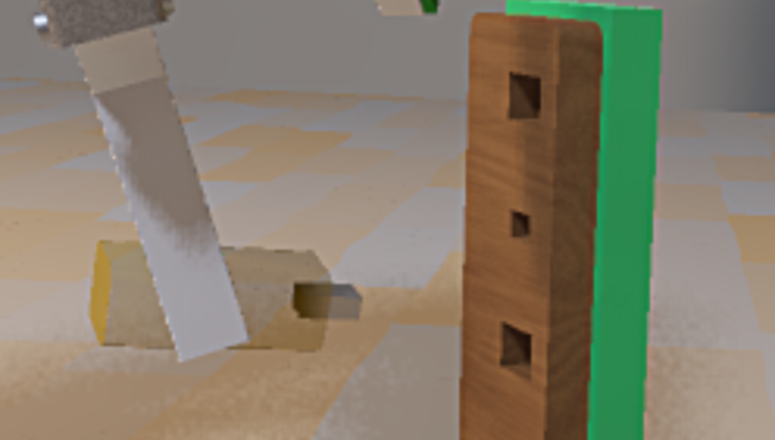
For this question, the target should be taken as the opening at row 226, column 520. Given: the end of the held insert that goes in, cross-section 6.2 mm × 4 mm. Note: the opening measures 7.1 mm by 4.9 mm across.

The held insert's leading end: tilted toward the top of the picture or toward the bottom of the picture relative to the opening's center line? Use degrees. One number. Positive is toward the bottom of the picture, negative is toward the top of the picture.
6
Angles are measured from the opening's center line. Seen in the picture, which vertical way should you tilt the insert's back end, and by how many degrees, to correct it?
Down, 6°
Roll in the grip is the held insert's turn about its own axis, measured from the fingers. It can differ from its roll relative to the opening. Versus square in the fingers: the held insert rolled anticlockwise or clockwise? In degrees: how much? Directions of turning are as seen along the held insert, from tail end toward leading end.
Hard to tell from this view: somewhere between 24 deg clockwise and 16 deg anticlockwise. A closer look or another angle would help.
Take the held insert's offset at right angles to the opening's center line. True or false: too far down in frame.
True
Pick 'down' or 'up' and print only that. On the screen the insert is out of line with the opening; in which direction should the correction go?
up
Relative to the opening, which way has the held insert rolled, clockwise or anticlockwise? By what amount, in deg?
Hard to tell from this view: somewhere between 23 deg clockwise and 17 deg anticlockwise. I'd look again from closer, or from another side.
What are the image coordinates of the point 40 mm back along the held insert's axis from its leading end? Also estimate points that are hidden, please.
(106, 293)
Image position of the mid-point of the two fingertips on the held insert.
(209, 329)
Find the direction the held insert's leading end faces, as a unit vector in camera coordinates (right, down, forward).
[0.87, 0.06, 0.49]
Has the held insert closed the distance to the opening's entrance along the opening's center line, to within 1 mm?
no
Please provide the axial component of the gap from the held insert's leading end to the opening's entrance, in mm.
30.1 mm
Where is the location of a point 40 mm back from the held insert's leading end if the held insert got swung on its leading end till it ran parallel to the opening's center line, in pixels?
(108, 319)
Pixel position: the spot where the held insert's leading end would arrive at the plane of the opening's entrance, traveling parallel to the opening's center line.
(517, 290)
